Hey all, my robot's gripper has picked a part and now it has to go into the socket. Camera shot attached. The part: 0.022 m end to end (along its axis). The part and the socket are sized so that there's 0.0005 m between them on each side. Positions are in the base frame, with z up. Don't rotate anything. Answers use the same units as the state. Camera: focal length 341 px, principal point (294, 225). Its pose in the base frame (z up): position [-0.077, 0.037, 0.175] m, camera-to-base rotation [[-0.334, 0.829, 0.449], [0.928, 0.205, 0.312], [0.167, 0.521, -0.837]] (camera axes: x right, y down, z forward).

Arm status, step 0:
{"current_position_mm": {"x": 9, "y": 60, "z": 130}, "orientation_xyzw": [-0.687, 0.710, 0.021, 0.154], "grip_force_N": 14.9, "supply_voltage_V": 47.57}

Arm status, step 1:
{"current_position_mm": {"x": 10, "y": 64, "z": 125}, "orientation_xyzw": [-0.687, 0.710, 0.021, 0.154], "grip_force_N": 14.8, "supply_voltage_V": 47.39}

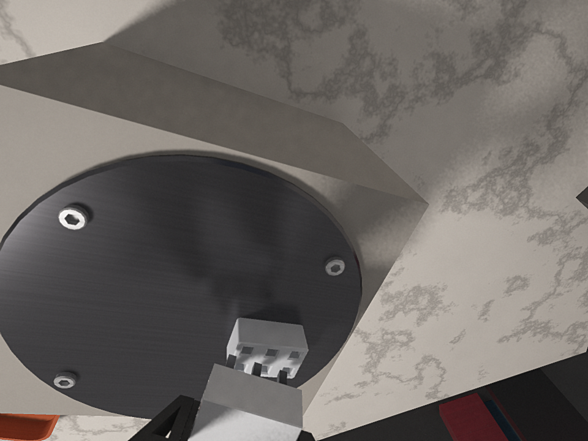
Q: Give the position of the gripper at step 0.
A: {"x": 9, "y": 60, "z": 130}
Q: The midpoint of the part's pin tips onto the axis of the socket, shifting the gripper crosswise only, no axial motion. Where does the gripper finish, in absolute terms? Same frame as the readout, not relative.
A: {"x": 9, "y": 69, "z": 125}
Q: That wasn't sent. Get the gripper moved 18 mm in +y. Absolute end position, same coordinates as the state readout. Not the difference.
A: {"x": 10, "y": 82, "z": 125}
